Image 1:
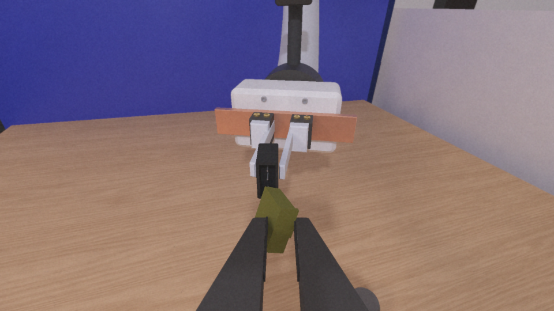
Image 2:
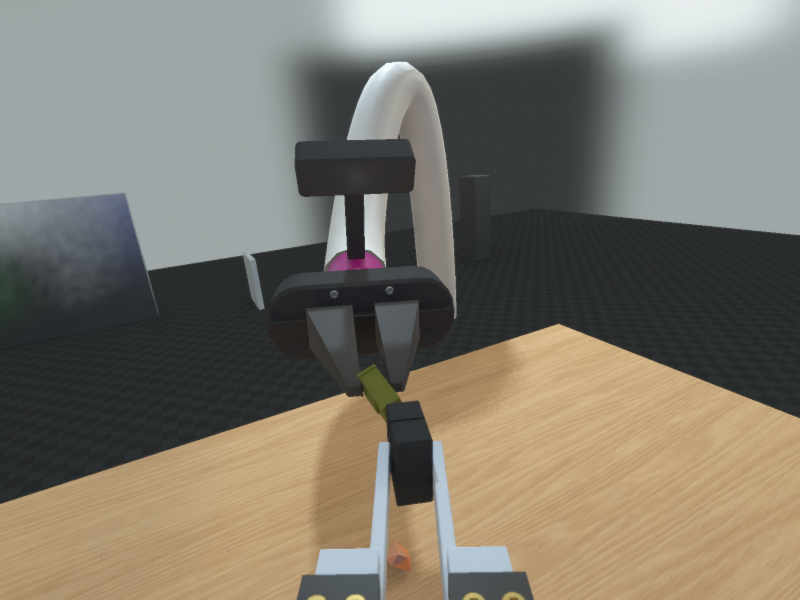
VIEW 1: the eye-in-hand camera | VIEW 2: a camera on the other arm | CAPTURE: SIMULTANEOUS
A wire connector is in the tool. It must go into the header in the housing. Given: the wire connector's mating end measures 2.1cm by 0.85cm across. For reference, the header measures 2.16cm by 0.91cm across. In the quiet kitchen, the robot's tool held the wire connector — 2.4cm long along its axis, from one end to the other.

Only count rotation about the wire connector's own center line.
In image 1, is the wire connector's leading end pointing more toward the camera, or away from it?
away
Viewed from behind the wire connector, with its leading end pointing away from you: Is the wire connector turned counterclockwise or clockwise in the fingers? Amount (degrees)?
clockwise, 19°
